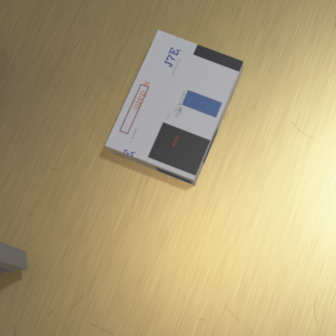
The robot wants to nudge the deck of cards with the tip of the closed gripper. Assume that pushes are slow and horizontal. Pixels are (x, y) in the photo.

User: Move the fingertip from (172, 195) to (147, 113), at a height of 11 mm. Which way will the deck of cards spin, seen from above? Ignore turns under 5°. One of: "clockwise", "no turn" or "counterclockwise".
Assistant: clockwise
